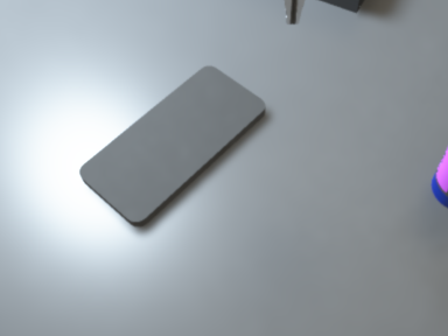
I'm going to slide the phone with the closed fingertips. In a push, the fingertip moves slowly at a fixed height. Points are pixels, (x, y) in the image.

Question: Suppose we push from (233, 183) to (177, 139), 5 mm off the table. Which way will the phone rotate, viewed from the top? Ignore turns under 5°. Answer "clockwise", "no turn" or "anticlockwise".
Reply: no turn
